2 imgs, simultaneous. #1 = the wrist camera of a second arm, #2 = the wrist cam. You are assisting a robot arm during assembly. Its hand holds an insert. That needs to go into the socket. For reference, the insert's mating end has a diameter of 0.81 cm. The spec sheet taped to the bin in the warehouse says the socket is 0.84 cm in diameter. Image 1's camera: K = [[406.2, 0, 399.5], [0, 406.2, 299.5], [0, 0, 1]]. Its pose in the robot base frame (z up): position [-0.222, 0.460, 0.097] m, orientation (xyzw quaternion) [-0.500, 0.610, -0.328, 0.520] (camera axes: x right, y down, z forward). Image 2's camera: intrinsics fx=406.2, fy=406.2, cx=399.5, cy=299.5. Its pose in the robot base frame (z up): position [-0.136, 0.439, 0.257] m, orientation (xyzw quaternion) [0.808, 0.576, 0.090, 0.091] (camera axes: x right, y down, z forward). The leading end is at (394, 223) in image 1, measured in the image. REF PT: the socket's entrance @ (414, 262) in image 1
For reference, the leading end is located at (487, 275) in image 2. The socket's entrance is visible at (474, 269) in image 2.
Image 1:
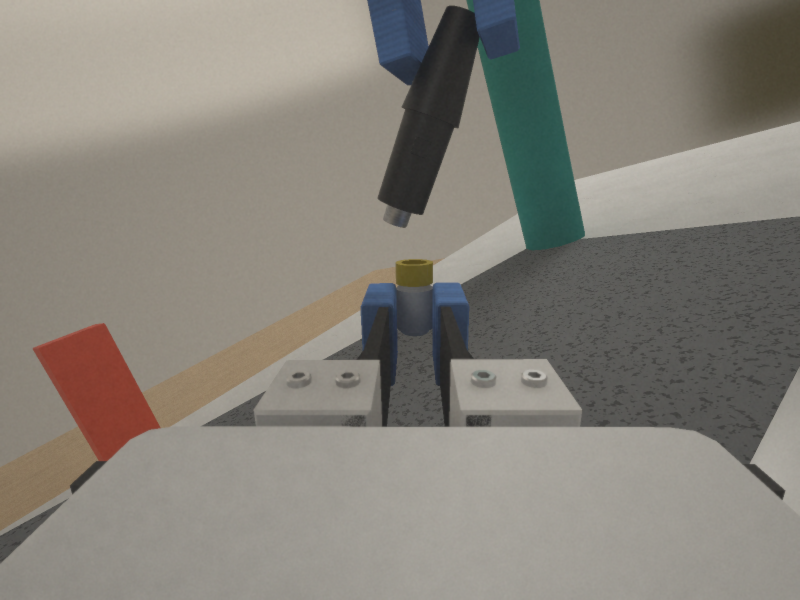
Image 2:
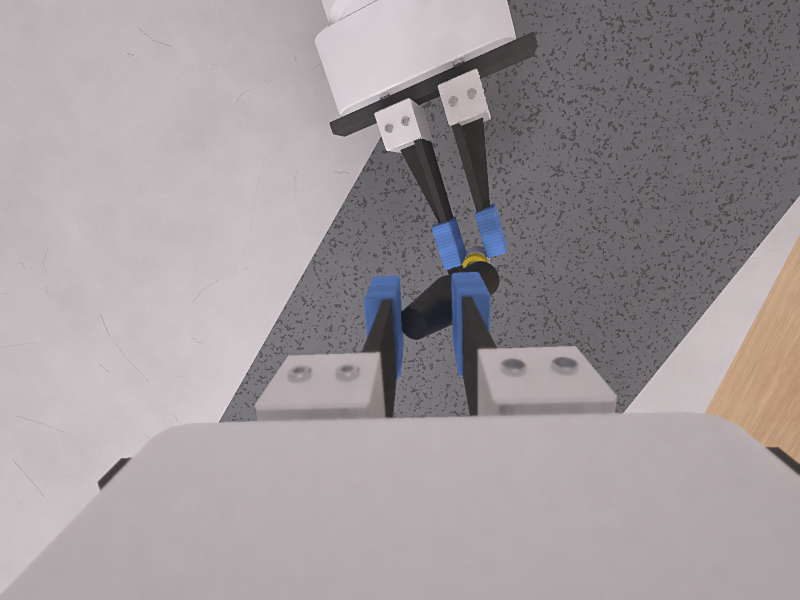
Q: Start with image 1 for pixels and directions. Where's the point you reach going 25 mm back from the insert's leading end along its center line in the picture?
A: (421, 143)
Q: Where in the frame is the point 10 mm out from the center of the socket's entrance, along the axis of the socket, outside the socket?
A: (413, 231)
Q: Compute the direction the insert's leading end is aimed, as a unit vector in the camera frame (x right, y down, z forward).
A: [-0.32, 0.88, 0.35]
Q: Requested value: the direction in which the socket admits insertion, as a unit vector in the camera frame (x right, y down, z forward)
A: [0.02, 0.96, 0.27]
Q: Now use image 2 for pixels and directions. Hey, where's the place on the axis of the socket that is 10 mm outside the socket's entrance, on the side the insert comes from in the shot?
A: (473, 275)
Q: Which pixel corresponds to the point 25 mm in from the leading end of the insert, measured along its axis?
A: (461, 292)
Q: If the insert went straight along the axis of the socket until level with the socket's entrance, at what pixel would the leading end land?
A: (488, 267)
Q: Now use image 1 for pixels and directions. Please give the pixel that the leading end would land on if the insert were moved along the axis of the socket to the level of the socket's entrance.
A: (395, 261)
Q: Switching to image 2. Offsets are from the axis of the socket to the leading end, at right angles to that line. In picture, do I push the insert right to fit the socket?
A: No
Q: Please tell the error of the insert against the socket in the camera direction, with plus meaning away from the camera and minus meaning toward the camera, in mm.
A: -2 mm
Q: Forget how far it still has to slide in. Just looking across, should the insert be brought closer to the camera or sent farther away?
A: farther away
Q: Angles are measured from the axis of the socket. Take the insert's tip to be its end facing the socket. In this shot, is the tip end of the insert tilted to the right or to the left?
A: It's tilted to the right.
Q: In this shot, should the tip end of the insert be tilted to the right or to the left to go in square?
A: It should be tilted to the left.
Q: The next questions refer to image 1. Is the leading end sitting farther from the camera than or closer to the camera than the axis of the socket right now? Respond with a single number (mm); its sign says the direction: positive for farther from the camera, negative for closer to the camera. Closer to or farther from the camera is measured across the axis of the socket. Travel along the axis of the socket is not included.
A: 1
